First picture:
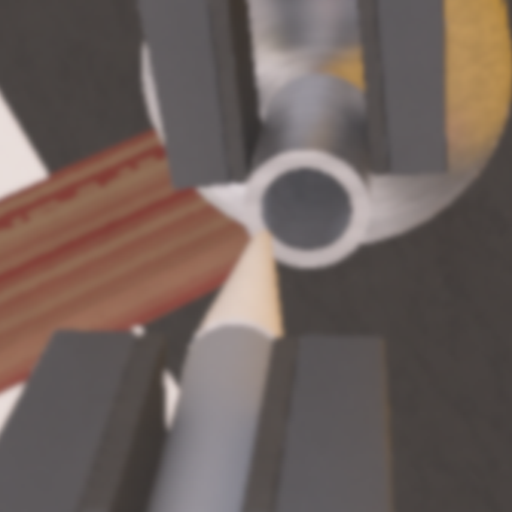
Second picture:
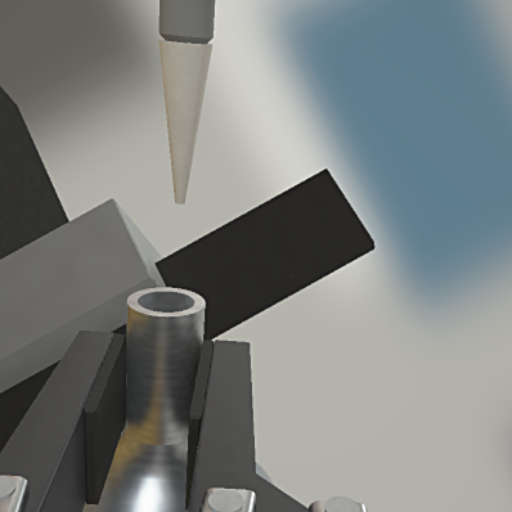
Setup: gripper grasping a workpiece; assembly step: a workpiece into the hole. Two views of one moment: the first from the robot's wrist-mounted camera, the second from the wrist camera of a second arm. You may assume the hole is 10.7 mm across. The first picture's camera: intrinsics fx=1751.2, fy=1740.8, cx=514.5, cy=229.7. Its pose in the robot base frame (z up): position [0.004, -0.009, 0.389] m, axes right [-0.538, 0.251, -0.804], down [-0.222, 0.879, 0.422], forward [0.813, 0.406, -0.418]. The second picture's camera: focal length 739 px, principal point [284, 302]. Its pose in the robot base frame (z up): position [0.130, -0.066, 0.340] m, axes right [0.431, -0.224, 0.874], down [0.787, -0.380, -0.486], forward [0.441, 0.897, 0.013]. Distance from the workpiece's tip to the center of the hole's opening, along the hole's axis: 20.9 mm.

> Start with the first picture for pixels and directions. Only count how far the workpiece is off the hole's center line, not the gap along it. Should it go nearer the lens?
No
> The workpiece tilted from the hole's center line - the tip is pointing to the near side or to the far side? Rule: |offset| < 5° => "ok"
ok
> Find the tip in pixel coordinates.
[262, 237]
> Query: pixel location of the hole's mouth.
[306, 209]
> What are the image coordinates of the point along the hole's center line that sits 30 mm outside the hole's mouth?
[286, 328]
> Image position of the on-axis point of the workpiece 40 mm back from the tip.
[219, 442]
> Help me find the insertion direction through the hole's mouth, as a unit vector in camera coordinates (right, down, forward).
[-0.04, -0.41, 0.91]
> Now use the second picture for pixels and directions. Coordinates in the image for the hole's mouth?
[166, 301]
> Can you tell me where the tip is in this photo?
[180, 203]
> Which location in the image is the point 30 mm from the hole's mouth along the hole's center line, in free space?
[171, 142]
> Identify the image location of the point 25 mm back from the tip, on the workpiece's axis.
[185, 49]
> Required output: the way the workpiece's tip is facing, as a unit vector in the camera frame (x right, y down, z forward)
[-0.09, 0.93, 0.36]
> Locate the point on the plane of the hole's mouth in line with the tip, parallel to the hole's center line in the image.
[176, 314]
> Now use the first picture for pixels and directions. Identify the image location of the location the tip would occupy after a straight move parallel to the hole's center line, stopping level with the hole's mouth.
[279, 162]
